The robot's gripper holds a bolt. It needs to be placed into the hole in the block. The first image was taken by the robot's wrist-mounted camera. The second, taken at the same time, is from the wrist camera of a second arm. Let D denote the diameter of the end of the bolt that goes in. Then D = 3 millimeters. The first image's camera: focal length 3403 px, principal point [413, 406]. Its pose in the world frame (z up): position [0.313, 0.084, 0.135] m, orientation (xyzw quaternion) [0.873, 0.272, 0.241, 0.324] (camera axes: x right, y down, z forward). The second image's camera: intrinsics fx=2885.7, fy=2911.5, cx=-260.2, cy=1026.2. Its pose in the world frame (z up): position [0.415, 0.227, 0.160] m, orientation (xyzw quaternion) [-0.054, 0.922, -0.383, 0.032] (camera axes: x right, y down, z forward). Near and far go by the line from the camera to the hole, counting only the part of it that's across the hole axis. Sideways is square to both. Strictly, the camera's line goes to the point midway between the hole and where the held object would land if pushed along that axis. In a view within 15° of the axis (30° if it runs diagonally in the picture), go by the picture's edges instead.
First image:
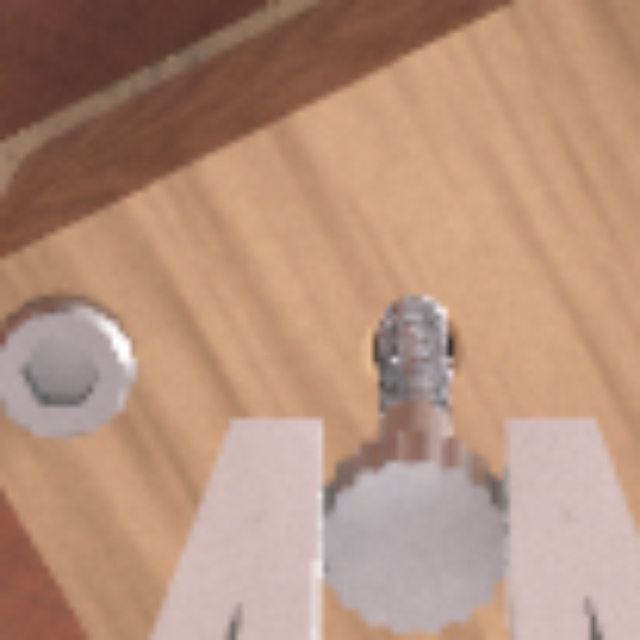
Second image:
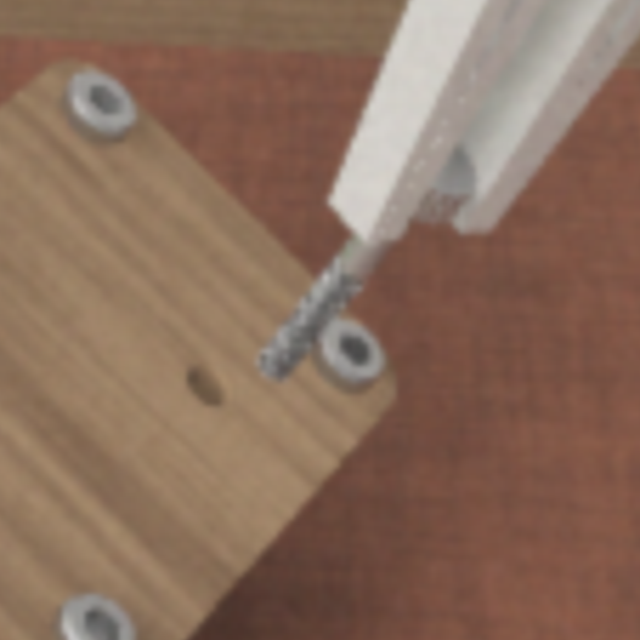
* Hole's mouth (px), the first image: [412, 351]
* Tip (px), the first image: [414, 325]
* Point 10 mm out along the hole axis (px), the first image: [413, 415]
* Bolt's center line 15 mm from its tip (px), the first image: [414, 463]
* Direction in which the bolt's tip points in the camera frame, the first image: [0.00, -0.39, 0.92]
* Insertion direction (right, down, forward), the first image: [-0.01, -0.29, 0.96]
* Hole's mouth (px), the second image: [209, 384]
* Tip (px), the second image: [272, 368]
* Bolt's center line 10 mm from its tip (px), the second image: [341, 281]
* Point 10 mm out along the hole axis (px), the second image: [279, 311]
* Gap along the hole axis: 6.7 mm
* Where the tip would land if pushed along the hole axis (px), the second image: [225, 416]
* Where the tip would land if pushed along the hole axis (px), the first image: [413, 286]
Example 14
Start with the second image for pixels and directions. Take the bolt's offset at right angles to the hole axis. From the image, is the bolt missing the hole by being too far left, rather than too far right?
No
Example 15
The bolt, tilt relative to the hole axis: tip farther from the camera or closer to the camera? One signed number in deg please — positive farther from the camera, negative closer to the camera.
-3
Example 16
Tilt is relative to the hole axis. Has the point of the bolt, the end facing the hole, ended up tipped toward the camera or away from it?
Toward the camera
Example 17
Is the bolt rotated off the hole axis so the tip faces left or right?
Right
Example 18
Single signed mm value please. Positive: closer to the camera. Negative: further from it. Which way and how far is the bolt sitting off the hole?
1.4
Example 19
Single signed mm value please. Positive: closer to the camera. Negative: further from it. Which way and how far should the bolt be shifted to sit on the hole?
-1.4
